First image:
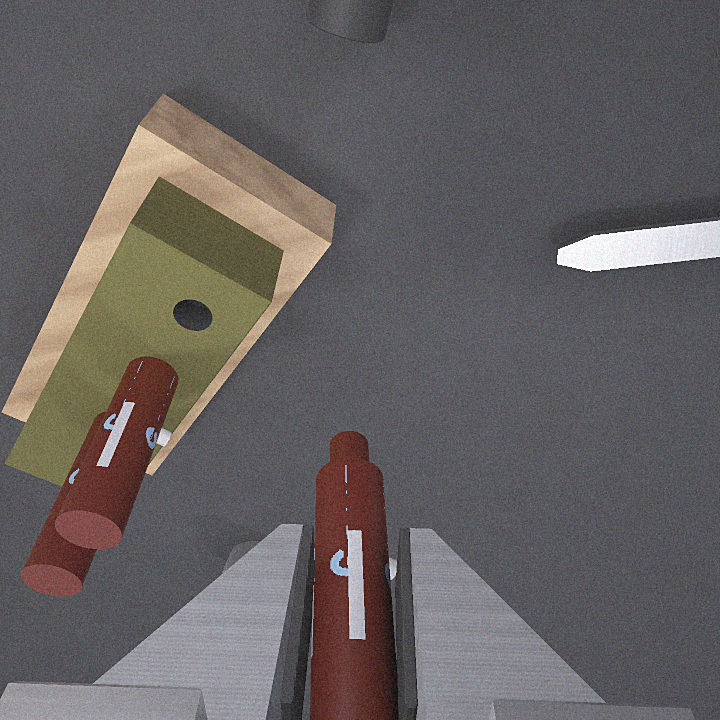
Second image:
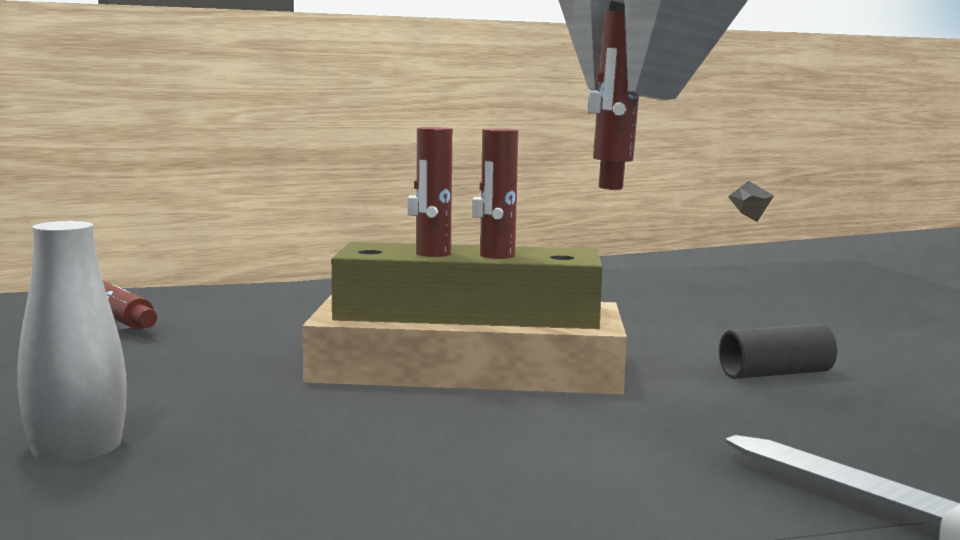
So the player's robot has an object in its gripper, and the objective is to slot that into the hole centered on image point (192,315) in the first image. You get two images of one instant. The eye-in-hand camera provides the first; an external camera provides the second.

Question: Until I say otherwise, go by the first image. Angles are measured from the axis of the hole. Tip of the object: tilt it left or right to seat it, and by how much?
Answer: Right by 4°
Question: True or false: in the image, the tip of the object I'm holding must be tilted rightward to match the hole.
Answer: True
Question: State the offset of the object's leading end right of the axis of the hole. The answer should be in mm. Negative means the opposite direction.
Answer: 34
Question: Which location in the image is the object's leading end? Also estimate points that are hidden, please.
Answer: (348, 443)
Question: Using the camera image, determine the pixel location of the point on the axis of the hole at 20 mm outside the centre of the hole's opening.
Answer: (167, 381)
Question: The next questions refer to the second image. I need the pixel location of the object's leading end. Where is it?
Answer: (610, 187)
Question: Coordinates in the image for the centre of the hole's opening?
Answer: (562, 257)
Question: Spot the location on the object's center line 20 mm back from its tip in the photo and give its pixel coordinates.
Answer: (616, 116)
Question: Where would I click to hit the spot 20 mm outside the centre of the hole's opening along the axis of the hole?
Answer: (564, 195)
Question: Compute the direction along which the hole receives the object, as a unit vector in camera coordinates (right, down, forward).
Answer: [-0.02, 0.98, 0.19]
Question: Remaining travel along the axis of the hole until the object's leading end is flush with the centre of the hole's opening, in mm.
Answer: 26 mm
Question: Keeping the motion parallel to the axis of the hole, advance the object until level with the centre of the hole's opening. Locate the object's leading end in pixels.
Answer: (606, 279)
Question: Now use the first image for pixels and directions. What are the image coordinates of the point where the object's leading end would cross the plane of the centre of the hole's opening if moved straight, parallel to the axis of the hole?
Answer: (354, 349)
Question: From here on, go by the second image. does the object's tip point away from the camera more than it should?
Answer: yes
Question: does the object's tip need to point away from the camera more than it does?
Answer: no
